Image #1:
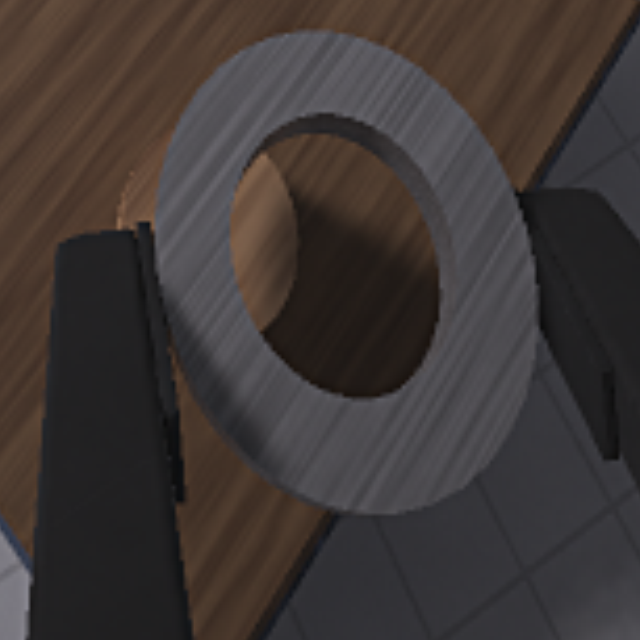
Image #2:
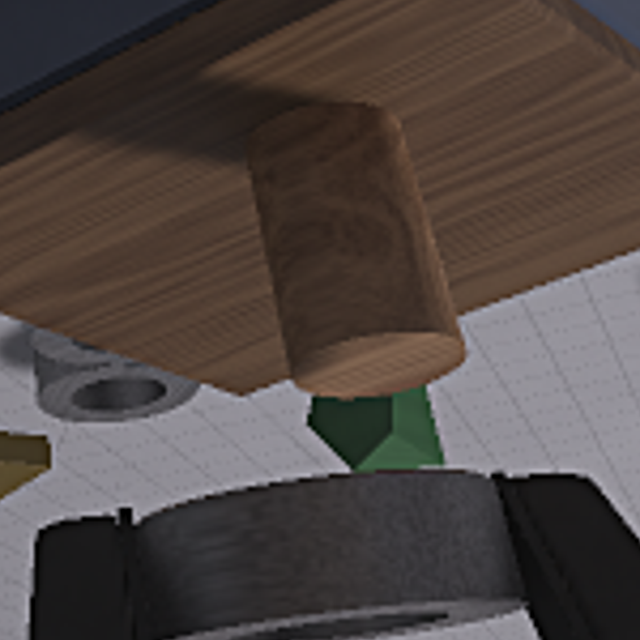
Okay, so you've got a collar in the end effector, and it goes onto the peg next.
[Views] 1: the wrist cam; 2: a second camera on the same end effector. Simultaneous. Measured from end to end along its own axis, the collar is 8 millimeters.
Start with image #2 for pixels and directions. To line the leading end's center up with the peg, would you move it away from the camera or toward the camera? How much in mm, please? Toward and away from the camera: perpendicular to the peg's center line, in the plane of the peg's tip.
away, 5.0 mm

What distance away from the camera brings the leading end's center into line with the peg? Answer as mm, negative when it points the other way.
+5.0

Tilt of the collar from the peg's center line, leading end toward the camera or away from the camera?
toward

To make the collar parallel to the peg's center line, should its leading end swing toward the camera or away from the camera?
away

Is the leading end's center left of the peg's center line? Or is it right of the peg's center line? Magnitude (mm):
left, 8.8 mm

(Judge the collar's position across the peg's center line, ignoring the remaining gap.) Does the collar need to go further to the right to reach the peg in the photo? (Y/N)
Y
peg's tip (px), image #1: (209, 229)
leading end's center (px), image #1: (331, 262)
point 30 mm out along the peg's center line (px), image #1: (238, 215)
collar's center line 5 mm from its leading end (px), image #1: (337, 253)
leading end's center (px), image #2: (312, 505)
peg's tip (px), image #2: (378, 366)
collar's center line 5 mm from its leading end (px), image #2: (326, 579)
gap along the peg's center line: 10.9 mm
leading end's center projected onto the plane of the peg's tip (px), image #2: (283, 362)
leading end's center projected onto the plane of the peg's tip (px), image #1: (314, 264)

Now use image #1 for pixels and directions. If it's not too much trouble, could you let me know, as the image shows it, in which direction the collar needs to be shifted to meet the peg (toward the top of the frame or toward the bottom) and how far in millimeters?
Toward the top of the frame, 2.6 mm

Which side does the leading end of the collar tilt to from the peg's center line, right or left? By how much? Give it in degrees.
right, 1°
